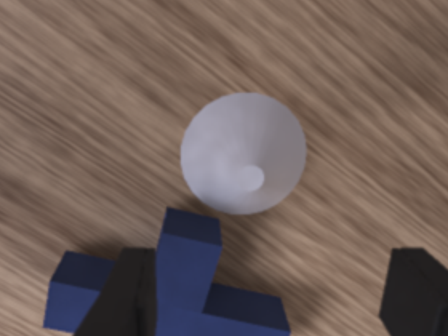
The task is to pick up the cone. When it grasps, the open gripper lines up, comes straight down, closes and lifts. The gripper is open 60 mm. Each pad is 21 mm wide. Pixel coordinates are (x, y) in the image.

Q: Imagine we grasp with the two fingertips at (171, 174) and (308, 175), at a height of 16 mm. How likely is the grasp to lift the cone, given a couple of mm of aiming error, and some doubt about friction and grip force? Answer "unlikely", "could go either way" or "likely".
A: could go either way
